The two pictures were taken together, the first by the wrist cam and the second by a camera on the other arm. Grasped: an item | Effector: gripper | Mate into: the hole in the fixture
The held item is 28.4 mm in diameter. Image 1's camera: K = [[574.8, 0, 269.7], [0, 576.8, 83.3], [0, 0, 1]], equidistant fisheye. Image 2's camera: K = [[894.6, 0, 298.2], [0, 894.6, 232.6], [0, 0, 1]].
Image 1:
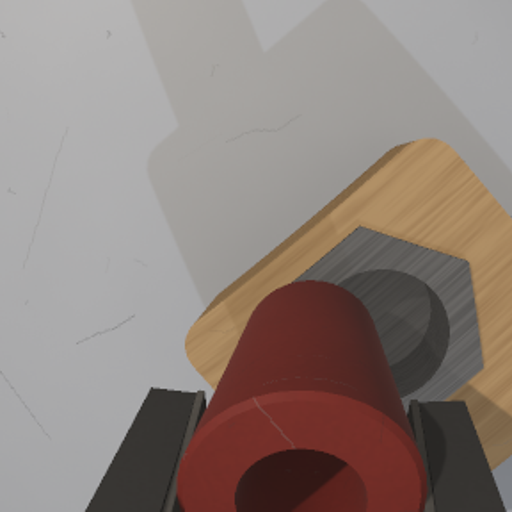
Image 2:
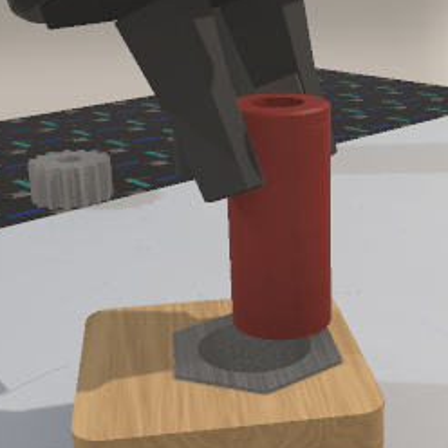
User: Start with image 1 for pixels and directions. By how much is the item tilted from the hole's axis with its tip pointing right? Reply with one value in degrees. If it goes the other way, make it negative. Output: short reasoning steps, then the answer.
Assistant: Tip at x=310, y=343
50 mm back along its center line: x=304, y=453
If it were straight, that would be at x=304, y=453
The difference has a component of 0.0 px left
At about 7.66 px/mm, that's 0.0 / 7.66 = 0.0 mm
Its rear end leans asin(0.0 / 50) = 0° that way
Answer: 0
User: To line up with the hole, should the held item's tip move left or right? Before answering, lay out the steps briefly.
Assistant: Tip at x=310, y=343, hole at x=379, y=338
Gap along the axis ≈ 2.2 mm
Pushed straight in, it lands at x=310, y=340
Its miss has a component of 68.6 px left
Scale that way ≈ 4.63 px/mm
Offset = 68.6 / 4.63 = 14.8 mm
Answer: Right
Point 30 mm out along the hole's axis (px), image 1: x=397, y=388
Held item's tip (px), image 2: x=281, y=318
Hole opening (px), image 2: x=254, y=345
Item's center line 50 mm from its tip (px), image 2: x=277, y=148
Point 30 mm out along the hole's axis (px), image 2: x=250, y=243
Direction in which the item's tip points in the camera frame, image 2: [0.02, 0.94, 0.33]
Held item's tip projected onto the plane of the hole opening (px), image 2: x=282, y=325
